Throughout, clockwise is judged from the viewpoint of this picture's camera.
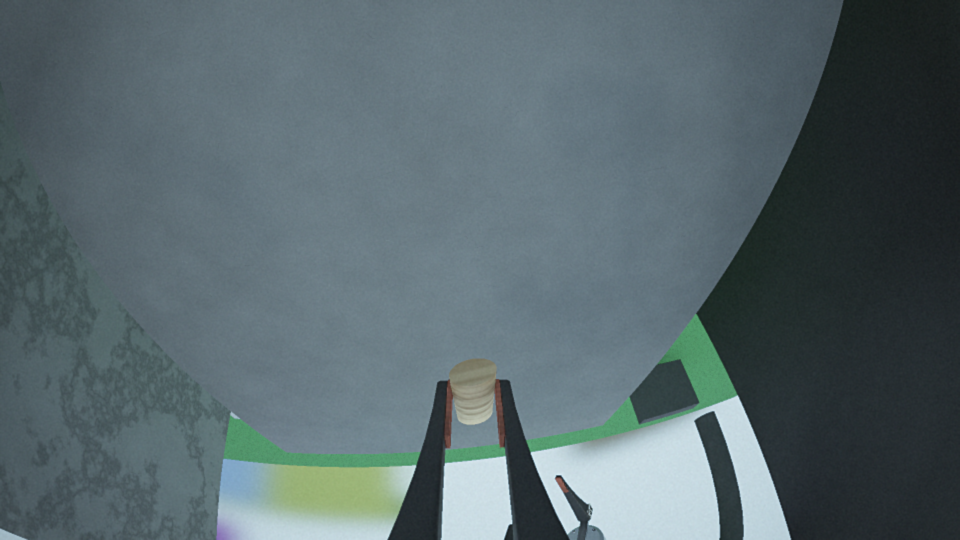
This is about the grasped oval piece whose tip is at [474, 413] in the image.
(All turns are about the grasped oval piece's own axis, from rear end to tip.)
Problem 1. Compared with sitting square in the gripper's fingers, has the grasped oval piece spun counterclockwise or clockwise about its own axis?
counterclockwise
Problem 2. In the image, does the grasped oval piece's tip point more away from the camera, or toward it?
away
